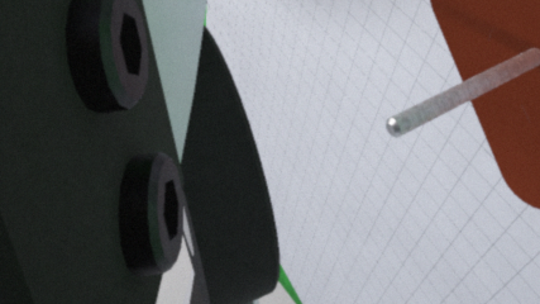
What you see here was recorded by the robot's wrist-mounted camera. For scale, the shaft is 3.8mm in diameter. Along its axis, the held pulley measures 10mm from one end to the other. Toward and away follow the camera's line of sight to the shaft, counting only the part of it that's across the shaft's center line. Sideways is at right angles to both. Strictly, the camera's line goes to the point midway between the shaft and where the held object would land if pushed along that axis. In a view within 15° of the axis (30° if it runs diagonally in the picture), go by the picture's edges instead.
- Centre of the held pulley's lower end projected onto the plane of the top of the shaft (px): (373, 82)
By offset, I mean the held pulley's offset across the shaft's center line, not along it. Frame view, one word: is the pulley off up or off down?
up
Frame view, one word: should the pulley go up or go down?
down
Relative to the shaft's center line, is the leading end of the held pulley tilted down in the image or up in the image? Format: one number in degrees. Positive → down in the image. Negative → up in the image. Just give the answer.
5
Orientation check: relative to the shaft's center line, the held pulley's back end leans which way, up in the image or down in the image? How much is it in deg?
Up, 5°
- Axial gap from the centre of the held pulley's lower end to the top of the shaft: 30.1 mm
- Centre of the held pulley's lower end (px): (228, 145)
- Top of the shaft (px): (390, 129)
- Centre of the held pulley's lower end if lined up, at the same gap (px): (246, 201)
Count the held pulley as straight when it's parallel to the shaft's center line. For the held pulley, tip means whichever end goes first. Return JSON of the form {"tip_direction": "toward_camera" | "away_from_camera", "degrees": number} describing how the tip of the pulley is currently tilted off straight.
{"tip_direction": "toward_camera", "degrees": 7}
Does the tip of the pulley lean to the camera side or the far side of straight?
It leans to the camera side, by 7°.
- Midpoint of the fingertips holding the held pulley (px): (205, 119)
